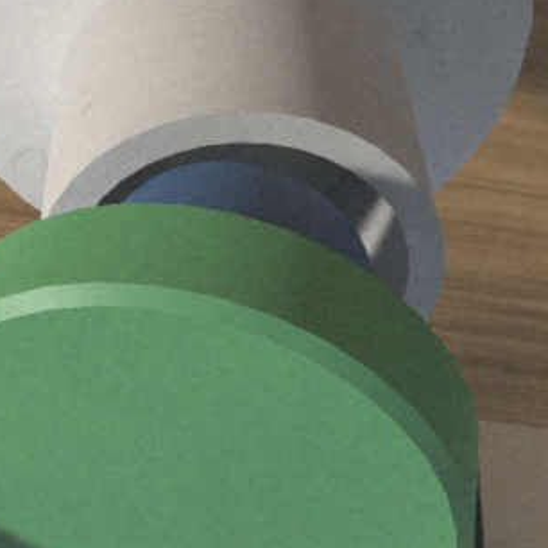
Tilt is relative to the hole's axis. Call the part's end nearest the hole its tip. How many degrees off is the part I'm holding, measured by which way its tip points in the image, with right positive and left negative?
12°
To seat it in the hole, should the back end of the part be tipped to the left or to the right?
right
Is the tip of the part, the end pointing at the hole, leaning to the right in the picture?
Yes
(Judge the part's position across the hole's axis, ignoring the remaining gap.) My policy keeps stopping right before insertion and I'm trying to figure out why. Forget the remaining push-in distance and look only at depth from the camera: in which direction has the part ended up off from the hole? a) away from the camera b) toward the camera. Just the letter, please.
b
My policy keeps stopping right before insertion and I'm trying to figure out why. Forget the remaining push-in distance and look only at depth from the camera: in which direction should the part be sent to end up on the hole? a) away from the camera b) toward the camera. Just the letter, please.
a
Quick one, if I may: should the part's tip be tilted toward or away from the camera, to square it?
Toward
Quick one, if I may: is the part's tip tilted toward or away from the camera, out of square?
Away
